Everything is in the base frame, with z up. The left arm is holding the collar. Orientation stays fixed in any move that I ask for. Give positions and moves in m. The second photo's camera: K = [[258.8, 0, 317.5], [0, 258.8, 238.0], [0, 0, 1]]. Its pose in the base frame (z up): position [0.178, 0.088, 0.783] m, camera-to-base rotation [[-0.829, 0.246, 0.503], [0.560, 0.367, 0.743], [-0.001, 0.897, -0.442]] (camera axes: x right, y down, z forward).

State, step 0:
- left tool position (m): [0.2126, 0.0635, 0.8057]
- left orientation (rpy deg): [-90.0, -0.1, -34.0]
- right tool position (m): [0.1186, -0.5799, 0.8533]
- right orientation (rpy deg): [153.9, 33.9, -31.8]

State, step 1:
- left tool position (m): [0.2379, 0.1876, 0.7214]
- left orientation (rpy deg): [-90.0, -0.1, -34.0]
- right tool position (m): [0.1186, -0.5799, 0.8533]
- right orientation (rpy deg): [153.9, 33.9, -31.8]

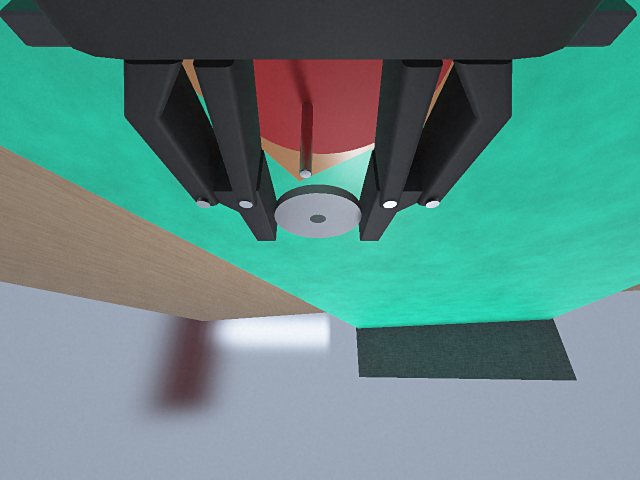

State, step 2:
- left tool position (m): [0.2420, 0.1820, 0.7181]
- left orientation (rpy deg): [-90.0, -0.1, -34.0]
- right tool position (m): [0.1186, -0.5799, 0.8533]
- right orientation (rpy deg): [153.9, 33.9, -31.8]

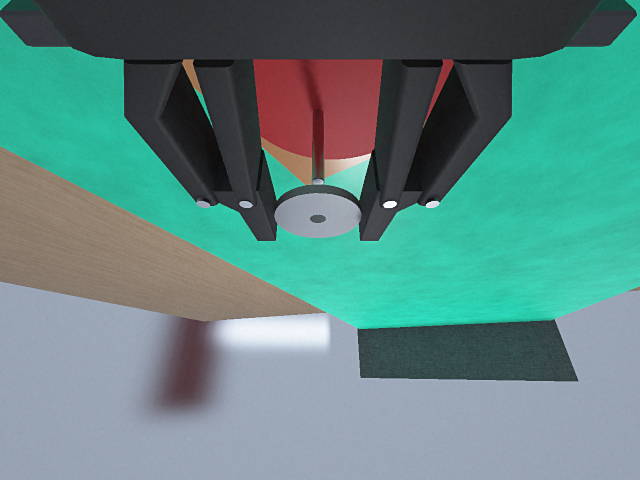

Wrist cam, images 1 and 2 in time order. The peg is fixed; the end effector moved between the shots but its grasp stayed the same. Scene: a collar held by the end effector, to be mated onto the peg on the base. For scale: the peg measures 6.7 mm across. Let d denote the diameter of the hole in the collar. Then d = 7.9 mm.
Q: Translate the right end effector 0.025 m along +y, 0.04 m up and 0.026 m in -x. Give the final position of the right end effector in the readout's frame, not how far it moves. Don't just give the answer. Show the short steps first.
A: Now at [0.1186, -0.5799, 0.8533]
Move by [-0.0260, 0.0250, 0.0400]
x: 0.1186 - 0.0260 = 0.0926
y: -0.5799 + 0.0250 = -0.5549
z: 0.8533 + 0.0400 = 0.8933
Answer: [0.0926, -0.5549, 0.8933]
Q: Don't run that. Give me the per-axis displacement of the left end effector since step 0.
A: [0.0294, 0.1185, -0.0876]
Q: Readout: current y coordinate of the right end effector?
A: -0.5799
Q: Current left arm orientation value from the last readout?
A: [-90.0, -0.1, -34.0]
